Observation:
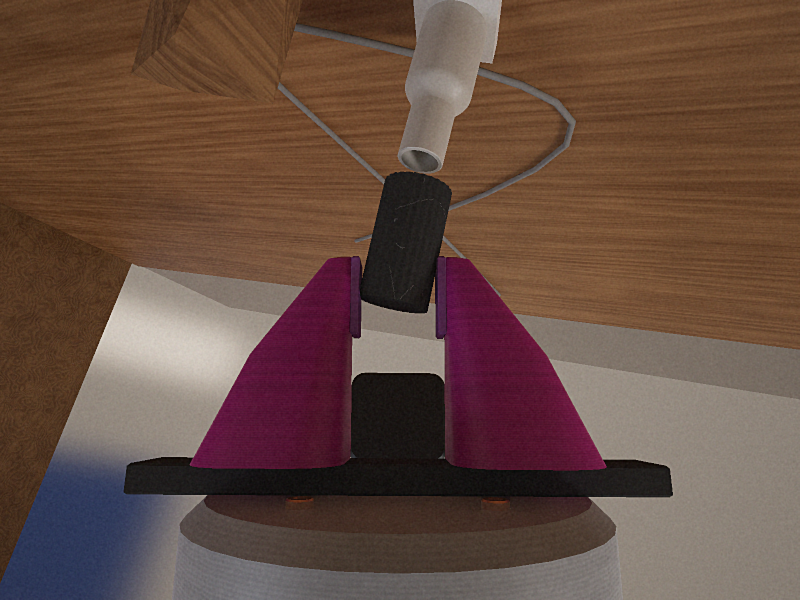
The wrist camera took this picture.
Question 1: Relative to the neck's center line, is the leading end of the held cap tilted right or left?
Left
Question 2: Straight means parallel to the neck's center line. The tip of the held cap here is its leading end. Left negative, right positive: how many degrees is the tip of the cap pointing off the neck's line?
-2°
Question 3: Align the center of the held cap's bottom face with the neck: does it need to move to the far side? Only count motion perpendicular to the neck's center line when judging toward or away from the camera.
No
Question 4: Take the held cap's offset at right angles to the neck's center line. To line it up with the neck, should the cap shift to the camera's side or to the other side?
the camera's side
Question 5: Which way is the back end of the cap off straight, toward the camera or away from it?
Away from the camera, by 5°.
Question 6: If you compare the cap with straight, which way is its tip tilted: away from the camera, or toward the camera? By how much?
Toward the camera, 5 degrees
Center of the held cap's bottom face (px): [418, 187]
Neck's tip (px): [419, 161]
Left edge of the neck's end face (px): [397, 155]
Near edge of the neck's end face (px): [422, 149]
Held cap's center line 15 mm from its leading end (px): [405, 245]
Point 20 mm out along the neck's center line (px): [399, 236]
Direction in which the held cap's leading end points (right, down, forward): [0.21, -0.96, 0.17]
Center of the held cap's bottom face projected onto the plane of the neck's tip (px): [423, 167]
